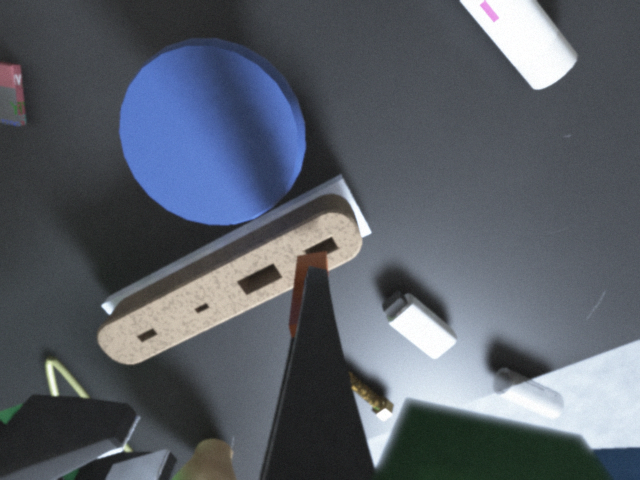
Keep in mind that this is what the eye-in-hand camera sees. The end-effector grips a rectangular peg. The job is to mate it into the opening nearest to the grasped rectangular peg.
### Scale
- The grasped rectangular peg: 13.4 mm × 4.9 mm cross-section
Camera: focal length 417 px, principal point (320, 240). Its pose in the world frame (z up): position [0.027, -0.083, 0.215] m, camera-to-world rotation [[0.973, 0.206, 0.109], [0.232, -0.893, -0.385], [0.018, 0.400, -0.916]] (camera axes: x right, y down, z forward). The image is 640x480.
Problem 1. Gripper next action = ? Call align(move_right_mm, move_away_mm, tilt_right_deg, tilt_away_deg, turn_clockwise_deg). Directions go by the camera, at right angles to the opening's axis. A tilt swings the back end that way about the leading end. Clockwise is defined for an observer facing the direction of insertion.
align(4.0, -0.8, 1, 2, -19)
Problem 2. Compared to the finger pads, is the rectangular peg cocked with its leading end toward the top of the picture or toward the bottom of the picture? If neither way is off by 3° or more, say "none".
none
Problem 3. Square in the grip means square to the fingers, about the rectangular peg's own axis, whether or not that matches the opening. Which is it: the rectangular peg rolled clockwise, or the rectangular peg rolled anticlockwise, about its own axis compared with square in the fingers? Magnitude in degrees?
24° anticlockwise
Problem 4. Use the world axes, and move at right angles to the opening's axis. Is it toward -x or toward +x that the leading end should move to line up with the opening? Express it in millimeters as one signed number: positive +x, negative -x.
+4
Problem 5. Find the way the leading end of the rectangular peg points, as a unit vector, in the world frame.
[0.03, -0.03, -1.00]
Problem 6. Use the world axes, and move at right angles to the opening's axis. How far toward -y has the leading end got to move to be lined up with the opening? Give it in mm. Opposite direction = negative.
-2
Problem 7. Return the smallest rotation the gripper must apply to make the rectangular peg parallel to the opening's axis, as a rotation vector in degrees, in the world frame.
[2, 1, 0]
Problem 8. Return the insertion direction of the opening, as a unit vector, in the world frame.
[0.00, 0.00, -1.00]
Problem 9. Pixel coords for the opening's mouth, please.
(320, 249)
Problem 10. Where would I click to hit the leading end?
(312, 258)
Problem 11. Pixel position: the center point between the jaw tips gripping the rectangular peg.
(310, 292)
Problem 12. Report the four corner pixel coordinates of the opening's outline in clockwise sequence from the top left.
(303, 250), (331, 236), (338, 247), (310, 261)
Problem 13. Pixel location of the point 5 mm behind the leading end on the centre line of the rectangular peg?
(312, 262)
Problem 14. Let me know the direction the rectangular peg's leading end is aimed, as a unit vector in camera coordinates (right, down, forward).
[0.00, -0.37, 0.93]
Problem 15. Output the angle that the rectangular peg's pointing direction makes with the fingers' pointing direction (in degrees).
0
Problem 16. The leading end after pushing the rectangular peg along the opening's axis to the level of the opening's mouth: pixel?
(312, 250)
